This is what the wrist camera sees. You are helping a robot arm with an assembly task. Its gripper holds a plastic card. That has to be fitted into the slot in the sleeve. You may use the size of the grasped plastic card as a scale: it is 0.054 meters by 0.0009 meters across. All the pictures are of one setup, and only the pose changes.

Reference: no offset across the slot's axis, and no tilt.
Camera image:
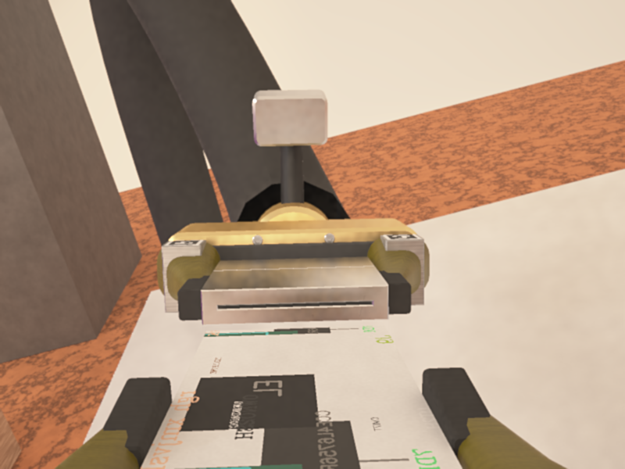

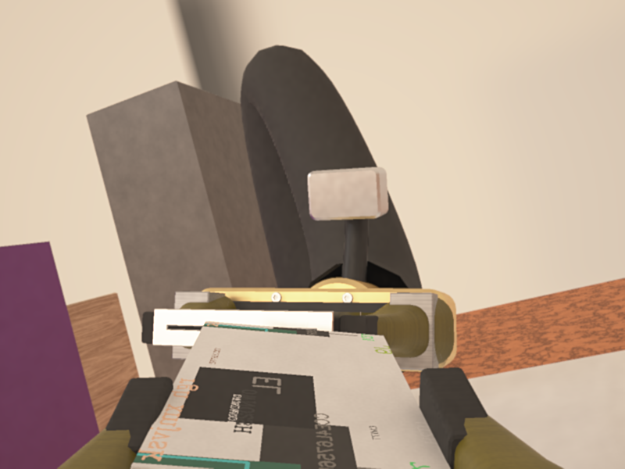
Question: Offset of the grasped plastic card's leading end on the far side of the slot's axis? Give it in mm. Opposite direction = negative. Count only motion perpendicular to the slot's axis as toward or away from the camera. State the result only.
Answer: -24.3
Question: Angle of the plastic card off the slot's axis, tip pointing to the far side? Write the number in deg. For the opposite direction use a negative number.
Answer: 20
